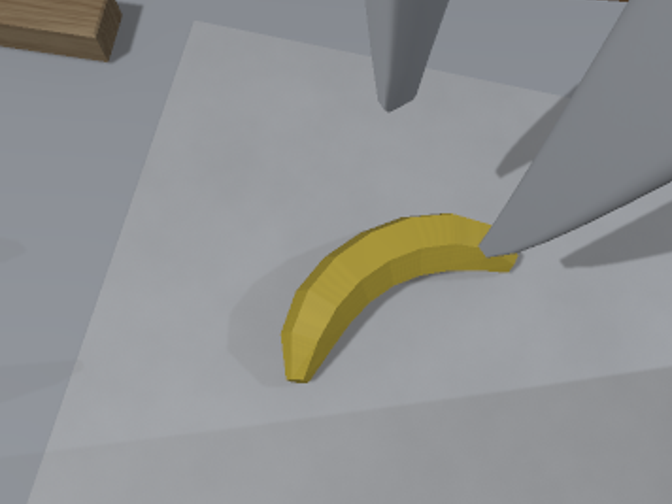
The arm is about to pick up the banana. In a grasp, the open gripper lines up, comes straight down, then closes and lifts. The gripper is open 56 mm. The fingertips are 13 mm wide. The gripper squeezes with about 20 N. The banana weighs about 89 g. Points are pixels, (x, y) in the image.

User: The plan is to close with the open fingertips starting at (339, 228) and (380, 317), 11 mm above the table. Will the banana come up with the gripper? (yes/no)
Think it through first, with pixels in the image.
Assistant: Way in: clear.
The fingers overlap it by 19 mm from their tips.
Width at the pads: 38 mm
Once gripped, the pads press on it about 10° from head-on.
Weight: about 89 g
Center of mass: (384, 272), 13 mm horizontally from the middle of where it's gripped
The pads can hold that.
Answer: yes
